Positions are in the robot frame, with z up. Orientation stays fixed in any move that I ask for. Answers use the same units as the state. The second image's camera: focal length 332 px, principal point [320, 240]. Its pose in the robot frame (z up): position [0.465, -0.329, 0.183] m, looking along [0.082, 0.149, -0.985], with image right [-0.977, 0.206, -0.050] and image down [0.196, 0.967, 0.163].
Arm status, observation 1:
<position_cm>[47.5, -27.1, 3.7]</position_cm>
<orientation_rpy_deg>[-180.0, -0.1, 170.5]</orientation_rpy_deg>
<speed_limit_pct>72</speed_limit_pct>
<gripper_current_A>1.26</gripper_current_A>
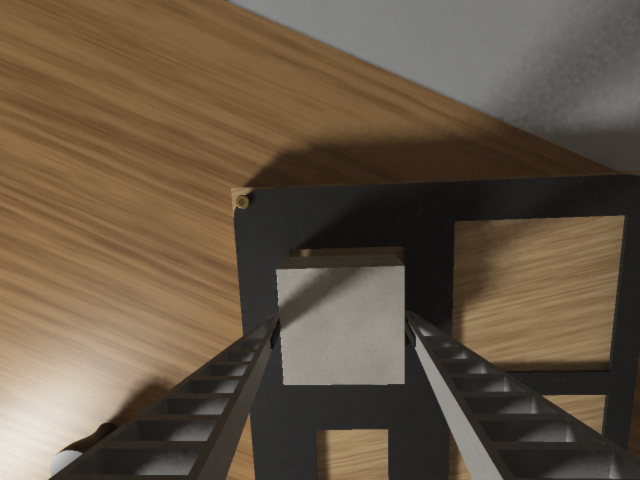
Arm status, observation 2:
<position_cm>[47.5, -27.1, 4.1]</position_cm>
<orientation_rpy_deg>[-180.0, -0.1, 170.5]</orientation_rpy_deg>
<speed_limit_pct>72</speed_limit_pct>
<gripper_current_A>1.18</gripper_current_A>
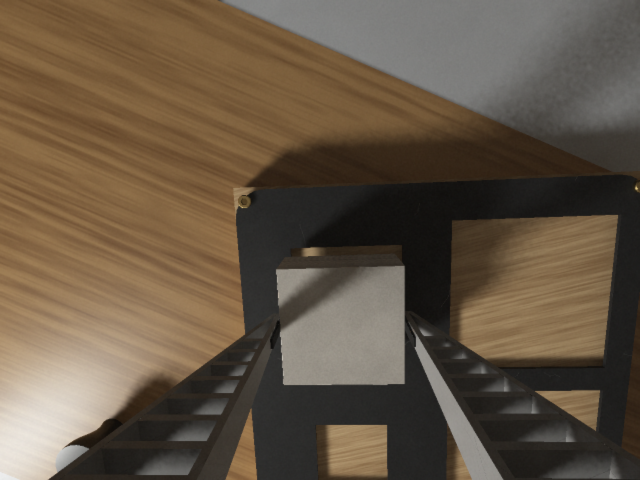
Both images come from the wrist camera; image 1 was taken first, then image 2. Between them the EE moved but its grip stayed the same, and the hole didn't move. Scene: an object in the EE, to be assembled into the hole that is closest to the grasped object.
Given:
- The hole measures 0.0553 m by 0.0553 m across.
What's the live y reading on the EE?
-27.1

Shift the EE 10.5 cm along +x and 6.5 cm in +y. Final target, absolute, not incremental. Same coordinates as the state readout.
[58.0, -20.6, 4.1]

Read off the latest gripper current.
1.18 A

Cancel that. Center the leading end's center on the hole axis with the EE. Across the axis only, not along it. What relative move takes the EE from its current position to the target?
[-0.4, -0.1, 0.0]
